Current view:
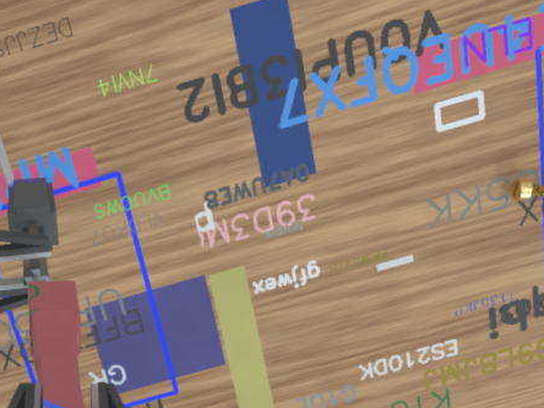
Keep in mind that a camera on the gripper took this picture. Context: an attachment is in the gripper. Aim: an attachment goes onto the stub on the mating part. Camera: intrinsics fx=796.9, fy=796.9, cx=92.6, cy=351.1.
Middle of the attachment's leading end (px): [52, 301]
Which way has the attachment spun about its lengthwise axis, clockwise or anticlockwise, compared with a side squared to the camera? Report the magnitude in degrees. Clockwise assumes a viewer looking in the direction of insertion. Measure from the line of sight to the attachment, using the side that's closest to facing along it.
Clockwise, 4°
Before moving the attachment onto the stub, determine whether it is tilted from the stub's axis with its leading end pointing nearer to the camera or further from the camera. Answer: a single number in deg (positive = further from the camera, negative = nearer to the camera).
-10
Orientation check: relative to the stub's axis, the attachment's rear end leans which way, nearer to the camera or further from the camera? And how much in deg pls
Further, 10°
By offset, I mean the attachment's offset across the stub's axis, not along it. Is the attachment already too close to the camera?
No
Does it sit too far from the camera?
Yes.
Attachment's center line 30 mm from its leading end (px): [59, 381]
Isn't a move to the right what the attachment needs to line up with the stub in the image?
No
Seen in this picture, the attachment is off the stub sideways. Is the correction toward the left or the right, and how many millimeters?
Toward the left, 3 mm
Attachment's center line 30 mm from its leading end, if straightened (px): [57, 357]
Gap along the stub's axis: 11 mm
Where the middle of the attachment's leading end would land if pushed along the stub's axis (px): [50, 284]
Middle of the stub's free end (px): [36, 282]
